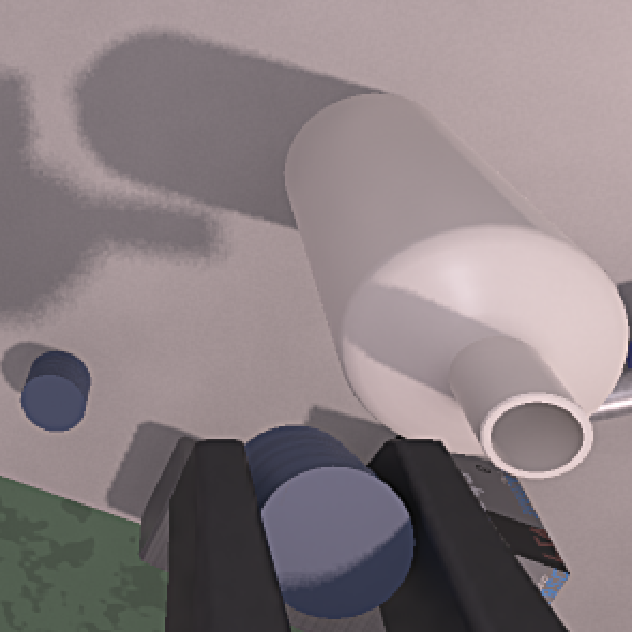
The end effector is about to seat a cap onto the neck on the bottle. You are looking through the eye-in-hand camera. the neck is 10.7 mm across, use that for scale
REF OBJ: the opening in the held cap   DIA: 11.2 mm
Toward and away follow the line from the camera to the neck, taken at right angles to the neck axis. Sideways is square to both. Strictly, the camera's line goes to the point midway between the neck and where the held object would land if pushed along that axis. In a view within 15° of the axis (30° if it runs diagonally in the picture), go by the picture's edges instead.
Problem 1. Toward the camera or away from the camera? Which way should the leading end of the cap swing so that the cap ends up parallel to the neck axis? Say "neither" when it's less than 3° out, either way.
toward
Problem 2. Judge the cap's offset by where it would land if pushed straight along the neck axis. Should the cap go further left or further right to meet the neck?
right
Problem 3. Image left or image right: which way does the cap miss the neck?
Image left
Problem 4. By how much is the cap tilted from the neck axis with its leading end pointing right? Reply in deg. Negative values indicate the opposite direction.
-17
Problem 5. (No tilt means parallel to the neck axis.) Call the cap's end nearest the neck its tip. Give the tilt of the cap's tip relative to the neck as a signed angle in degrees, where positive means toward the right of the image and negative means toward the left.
-17°
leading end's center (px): (292, 491)
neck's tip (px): (536, 437)
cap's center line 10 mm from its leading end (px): (326, 534)
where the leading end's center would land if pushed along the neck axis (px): (287, 463)
